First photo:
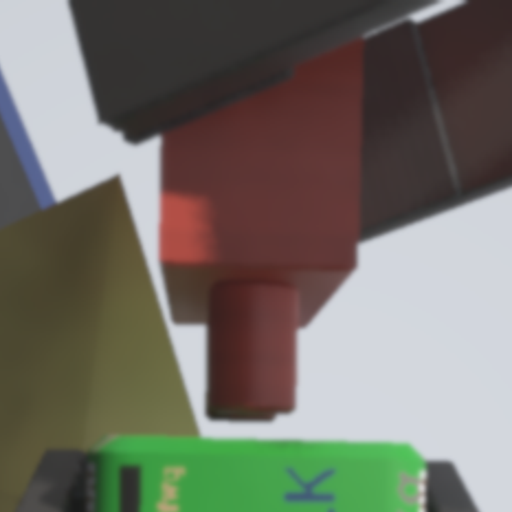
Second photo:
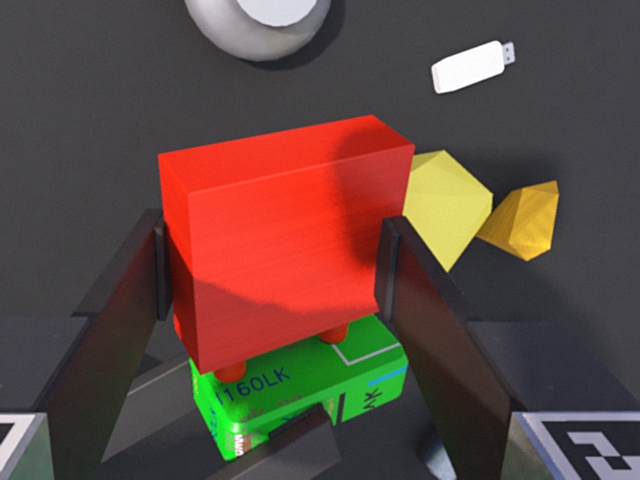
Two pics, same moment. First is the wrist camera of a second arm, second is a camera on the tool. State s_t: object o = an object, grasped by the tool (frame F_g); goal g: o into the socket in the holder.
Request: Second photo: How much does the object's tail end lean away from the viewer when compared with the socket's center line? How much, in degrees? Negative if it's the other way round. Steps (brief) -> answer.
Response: If it were straight, the object would be seen about 43° from end-on
It's seen about 44° from end-on
Its tail end leans 44 - 43 = 1° away from the viewer, so its tip points toward the viewer
Answer: 1
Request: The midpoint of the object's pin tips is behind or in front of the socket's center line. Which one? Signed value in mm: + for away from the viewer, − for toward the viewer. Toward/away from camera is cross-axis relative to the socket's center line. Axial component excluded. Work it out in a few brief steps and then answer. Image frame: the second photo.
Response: The second photo: tip at [282, 351], socket at [282, 351]
The first photo: tip at [245, 418], socket at [224, 440]
Let g be the gap along the axis, d the offset away from the second photo's camera, and s the offset to the right in the second photo
s ≈ 0.0 mm
In the second photo it looks -0.2 mm out along the axis: 0.69 g + 0.73 d = -0.2
In the first photo it looks 2.5 mm out along the axis: 1.0 g - 0.01 d - 0.01 s = 2.5
Solving: g = 2.5 mm, d = -2.6 mm
Answer: -2.6
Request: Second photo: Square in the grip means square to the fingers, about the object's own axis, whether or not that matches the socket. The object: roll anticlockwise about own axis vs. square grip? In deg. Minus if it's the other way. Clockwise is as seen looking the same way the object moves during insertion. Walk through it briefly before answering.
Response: Across its tip, its midline runs from [214, 376] to [344, 329]
Square in the fingers, that would run from [209, 351] to [354, 352]
So it's rolled about 27° anticlockwise
Answer: 27
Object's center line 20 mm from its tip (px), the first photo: [248, 233]
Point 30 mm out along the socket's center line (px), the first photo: [229, 164]
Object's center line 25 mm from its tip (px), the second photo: [286, 284]
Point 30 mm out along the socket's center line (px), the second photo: [286, 270]
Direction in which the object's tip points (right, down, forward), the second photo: [-0.07, 0.81, 0.58]
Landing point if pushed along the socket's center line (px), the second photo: [282, 357]
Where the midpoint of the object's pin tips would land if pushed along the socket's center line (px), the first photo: [245, 440]
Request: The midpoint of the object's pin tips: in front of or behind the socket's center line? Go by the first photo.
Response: In front
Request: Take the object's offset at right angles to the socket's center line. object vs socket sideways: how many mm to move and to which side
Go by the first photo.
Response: 2.3 mm, left
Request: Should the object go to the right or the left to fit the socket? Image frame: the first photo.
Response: It should go to the left.
